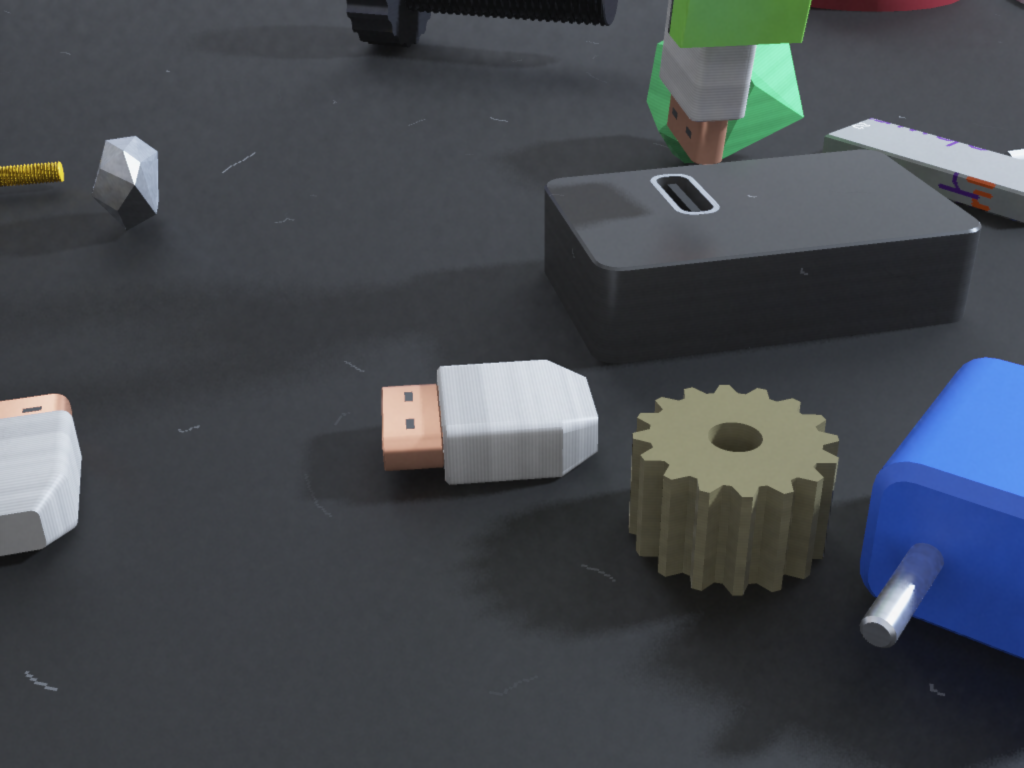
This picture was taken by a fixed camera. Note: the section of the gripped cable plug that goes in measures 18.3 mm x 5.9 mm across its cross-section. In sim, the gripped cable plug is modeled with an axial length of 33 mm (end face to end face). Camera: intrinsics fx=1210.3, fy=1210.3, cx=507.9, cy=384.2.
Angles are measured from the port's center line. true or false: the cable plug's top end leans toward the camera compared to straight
true
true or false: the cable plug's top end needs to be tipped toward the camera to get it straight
false
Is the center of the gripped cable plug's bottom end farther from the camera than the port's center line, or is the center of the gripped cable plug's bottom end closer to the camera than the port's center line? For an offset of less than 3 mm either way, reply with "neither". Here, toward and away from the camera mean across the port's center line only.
neither
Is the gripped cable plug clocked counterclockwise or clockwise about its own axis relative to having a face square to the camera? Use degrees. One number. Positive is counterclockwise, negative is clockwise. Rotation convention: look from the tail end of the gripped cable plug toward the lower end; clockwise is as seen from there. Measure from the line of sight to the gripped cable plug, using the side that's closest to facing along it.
22.8
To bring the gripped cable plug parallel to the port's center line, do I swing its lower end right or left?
Right
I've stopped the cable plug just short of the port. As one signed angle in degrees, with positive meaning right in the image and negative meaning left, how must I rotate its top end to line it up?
-4.4°
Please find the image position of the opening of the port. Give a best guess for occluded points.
(684, 193)
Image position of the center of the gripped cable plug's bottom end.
(693, 142)
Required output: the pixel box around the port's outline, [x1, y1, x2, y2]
[652, 175, 717, 213]
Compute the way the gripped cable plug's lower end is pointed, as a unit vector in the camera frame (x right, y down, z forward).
[-0.04, 0.79, 0.61]
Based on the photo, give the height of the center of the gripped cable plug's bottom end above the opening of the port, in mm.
10.2 mm
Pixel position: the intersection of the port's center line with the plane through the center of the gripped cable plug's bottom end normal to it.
(687, 143)
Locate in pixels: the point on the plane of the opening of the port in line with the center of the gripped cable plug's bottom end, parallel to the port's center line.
(690, 192)
